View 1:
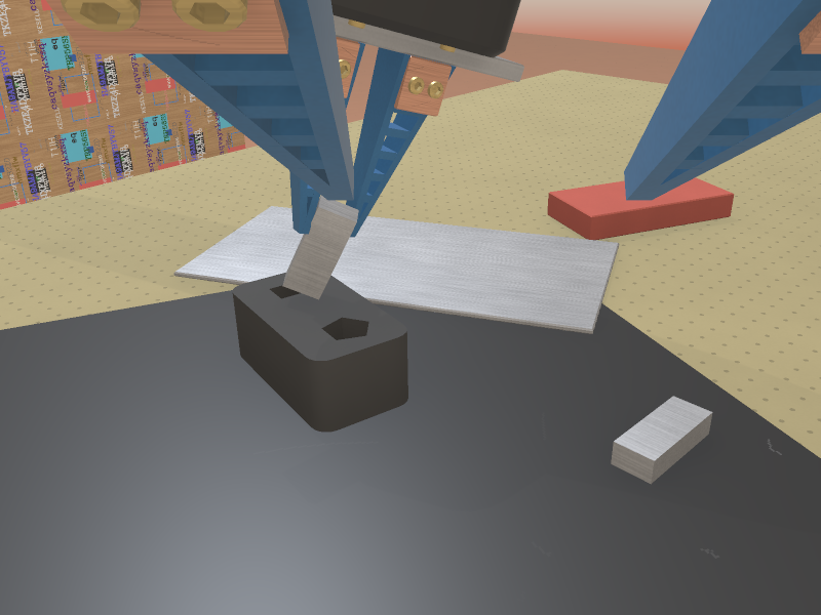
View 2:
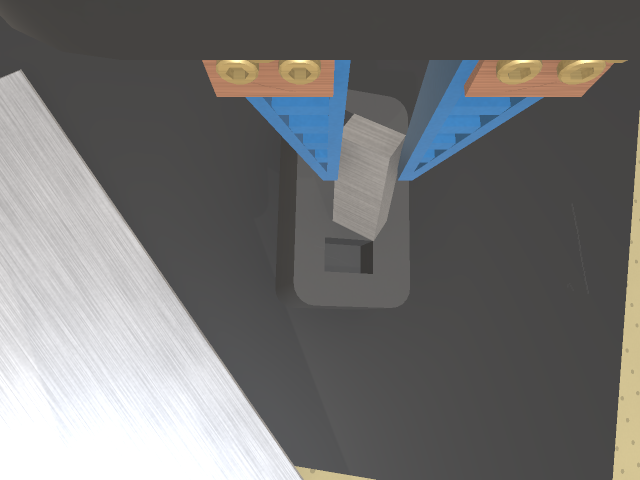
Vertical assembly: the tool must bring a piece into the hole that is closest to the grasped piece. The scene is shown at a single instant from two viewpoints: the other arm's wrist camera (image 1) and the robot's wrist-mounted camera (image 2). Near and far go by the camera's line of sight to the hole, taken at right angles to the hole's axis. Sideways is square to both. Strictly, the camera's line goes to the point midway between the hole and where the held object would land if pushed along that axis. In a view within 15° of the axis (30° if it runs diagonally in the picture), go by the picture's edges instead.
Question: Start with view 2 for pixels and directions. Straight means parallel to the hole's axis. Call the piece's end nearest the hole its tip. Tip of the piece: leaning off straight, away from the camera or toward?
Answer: Away
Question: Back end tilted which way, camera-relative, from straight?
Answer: Toward the camera.
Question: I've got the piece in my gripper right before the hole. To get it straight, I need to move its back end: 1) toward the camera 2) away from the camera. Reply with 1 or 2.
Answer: 2
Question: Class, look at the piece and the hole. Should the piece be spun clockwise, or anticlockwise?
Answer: anticlockwise
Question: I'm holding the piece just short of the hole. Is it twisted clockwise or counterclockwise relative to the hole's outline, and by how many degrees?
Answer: Clockwise, 33.4 degrees.
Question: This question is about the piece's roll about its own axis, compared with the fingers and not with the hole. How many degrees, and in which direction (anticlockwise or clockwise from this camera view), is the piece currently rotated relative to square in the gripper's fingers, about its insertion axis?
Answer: 31.1°, clockwise
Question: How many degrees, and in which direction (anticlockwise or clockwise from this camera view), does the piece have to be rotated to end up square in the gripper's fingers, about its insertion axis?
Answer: 31.1°, anticlockwise
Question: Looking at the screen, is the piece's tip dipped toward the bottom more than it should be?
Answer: Yes
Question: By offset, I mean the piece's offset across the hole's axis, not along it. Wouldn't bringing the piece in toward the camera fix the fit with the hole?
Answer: Yes
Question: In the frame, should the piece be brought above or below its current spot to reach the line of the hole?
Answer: Below
